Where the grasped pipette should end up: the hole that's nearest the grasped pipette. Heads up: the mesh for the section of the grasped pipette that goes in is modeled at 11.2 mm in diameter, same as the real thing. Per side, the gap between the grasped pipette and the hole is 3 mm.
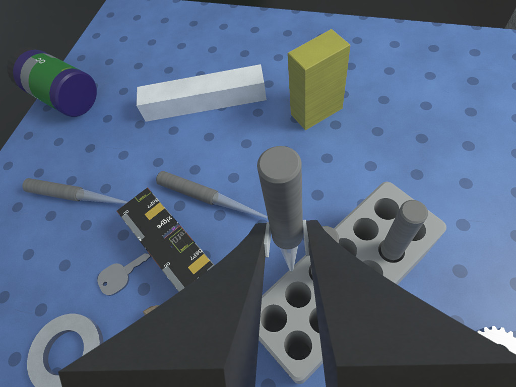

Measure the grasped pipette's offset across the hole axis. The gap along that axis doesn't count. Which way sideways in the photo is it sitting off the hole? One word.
left
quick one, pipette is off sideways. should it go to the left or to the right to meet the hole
to the right
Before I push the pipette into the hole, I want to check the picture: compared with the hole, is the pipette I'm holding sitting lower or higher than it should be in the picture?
higher
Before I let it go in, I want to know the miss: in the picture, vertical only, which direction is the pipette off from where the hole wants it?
Up
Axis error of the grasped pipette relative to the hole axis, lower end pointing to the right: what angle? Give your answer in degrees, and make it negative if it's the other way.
0
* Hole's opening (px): (298, 294)
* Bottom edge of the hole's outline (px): (298, 307)
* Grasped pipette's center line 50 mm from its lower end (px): (287, 237)
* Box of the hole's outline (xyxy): [285, 281, 311, 307]
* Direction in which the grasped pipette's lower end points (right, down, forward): [0.12, 0.47, 0.88]
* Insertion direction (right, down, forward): [0.12, 0.47, 0.88]
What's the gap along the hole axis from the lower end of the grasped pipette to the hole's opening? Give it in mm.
Unclear when looking along the axis: probably 21 to 48 mm. A look from the side would settle it.
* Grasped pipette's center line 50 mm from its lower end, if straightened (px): (287, 237)
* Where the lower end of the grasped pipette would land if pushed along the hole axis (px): (293, 286)
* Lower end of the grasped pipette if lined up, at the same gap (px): (296, 278)
